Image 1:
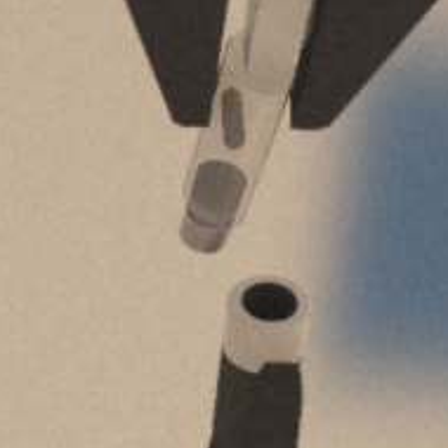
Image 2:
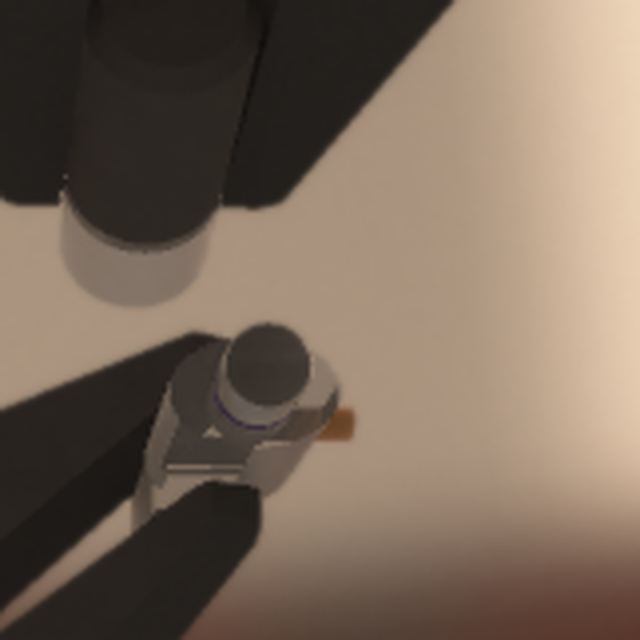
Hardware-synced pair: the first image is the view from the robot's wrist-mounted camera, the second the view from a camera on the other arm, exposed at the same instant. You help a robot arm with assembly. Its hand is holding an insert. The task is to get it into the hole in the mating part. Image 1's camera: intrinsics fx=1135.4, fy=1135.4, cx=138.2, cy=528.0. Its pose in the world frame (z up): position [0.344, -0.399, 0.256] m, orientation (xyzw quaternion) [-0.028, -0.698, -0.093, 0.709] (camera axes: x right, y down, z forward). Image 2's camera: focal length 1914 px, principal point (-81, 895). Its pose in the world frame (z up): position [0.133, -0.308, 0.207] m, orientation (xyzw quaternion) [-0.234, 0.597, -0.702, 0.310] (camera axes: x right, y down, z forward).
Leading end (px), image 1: (202, 237)
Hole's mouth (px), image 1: (269, 301)
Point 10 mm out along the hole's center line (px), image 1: (280, 235)
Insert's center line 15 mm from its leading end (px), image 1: (236, 133)
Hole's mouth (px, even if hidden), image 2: (133, 243)
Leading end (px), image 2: (268, 364)
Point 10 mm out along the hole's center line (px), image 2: (120, 319)
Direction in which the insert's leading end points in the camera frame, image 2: [-0.02, -0.03, -1.00]
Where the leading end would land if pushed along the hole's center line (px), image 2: (272, 351)
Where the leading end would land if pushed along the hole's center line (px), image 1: (200, 248)
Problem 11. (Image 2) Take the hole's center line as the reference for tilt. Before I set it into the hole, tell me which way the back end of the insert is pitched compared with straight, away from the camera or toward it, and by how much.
Away from the camera by 10°
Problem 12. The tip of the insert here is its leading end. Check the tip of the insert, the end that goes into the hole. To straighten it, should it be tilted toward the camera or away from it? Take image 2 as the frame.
Away from it
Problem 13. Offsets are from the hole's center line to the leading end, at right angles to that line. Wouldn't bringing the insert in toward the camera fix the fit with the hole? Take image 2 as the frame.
No
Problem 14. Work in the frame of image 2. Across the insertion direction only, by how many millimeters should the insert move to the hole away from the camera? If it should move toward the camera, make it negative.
+6 mm
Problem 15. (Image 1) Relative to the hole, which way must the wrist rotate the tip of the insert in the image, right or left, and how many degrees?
Right, 11 degrees
